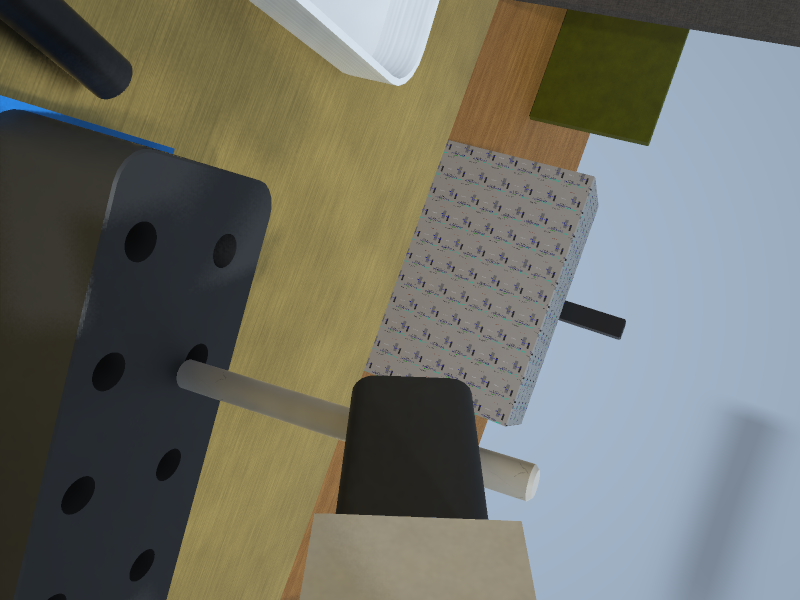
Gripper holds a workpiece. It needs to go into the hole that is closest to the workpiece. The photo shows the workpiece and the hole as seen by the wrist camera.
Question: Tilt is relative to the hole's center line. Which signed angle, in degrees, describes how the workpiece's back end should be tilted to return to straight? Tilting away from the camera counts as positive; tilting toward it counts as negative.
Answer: +6°
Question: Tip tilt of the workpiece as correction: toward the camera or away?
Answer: As correction, the tip should be tilted 6° toward the camera.
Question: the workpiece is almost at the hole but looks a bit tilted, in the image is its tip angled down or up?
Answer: its tip is angled down.
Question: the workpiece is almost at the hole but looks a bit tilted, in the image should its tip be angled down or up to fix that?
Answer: its tip should be angled up.
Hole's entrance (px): (196, 360)
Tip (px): (184, 373)
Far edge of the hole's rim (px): (205, 364)
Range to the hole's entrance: 14.7 cm
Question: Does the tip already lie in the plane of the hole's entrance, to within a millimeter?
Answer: Yes
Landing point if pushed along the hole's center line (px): (183, 372)
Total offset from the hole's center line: 4.0 mm
